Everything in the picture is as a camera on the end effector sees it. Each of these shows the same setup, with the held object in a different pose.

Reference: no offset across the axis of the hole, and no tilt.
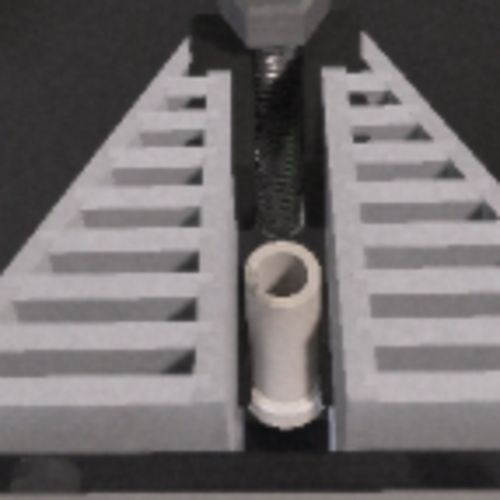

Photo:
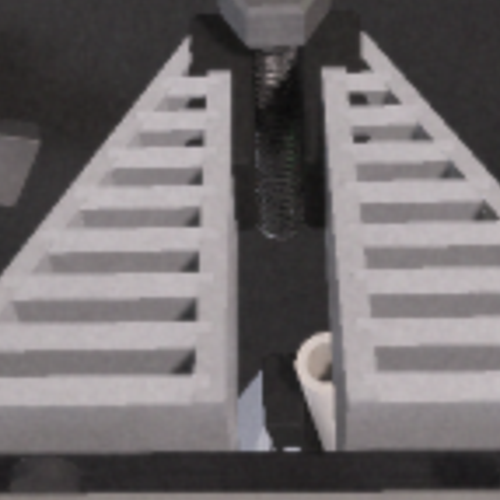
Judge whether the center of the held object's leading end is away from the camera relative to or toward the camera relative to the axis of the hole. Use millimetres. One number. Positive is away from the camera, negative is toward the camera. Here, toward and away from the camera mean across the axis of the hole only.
-3
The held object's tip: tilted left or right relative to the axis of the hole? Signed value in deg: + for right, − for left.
-9
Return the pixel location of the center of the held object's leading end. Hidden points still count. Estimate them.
[280, 219]
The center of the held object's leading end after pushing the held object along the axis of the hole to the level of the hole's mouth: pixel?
[330, 382]

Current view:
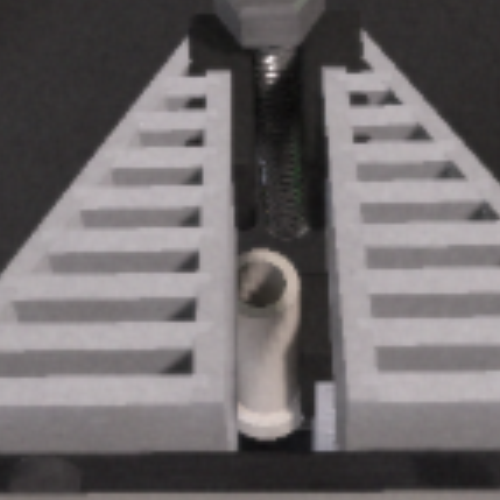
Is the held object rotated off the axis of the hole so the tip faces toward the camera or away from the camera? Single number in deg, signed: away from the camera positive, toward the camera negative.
0
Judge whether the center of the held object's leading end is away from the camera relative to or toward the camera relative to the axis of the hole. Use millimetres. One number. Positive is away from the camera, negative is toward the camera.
+3
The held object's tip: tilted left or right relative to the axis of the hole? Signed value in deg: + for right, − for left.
+2
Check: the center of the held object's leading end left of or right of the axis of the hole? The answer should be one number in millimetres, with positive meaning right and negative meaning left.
+4
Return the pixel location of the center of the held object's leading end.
[288, 219]
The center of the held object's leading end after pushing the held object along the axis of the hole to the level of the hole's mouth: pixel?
[288, 265]

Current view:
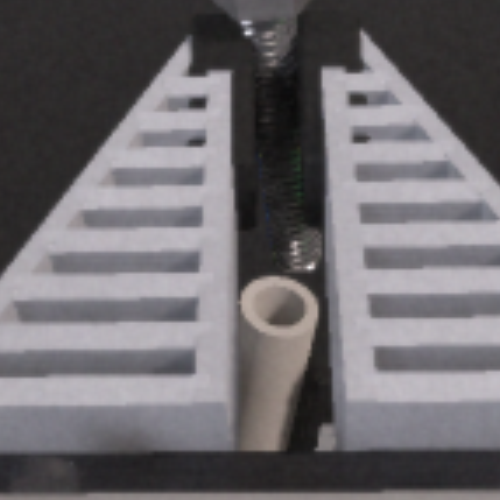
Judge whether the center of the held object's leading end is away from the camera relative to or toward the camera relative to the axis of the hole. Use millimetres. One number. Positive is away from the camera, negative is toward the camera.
-3
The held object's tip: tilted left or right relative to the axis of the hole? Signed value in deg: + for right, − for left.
+13
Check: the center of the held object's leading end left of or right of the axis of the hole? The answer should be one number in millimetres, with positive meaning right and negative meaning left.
+1
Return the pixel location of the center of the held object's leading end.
[296, 256]
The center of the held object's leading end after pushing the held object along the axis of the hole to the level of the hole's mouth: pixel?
[281, 326]

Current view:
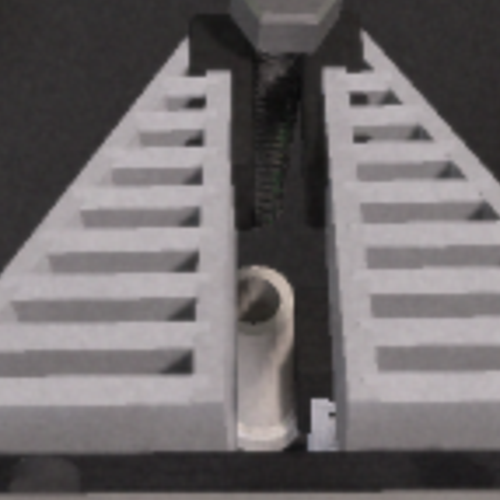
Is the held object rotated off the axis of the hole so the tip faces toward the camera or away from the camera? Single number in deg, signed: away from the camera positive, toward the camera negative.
+3
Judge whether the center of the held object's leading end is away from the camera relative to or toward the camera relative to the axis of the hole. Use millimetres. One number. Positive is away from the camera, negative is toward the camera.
+6
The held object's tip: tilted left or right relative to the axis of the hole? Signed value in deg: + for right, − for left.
-6
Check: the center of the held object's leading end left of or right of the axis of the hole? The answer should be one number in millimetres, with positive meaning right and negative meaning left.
+1
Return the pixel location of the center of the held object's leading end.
[256, 210]
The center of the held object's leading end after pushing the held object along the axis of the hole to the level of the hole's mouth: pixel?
[259, 262]

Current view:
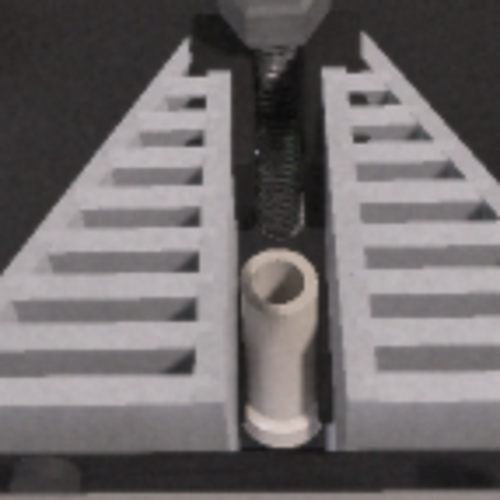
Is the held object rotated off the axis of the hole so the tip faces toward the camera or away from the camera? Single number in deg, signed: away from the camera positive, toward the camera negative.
+3
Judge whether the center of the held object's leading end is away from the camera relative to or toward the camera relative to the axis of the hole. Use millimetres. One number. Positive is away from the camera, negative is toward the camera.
+1
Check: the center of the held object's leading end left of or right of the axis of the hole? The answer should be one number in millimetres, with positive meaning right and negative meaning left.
+1
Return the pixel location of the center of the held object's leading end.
[280, 219]
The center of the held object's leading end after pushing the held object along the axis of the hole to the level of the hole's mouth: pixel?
[282, 274]

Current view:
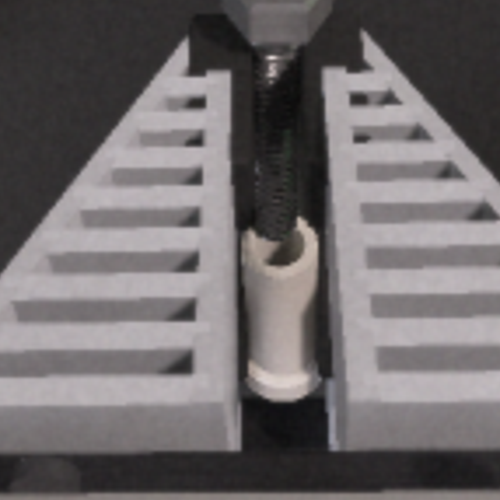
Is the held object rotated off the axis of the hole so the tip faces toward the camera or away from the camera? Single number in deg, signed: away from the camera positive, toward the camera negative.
-1
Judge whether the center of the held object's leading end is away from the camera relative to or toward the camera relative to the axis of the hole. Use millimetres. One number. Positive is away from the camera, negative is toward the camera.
-3
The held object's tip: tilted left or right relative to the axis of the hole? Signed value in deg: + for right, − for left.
-2
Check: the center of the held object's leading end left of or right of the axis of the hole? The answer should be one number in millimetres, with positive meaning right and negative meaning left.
-1
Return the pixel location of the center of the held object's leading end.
[273, 223]
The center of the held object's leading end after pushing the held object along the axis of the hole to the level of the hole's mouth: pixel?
[275, 266]

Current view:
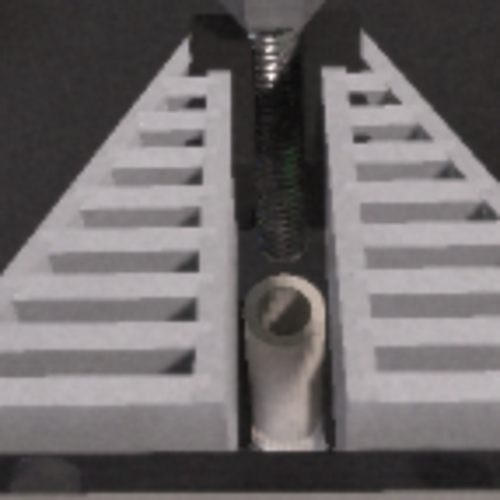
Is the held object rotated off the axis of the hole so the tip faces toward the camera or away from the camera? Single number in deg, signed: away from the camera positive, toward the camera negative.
-8
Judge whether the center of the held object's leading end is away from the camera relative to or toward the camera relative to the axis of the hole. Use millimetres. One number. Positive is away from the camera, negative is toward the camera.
+4
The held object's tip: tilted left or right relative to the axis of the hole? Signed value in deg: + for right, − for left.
+1
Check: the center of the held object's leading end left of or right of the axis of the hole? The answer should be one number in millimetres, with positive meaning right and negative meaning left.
0
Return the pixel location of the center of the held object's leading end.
[284, 245]
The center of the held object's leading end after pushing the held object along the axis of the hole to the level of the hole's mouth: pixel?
[284, 282]
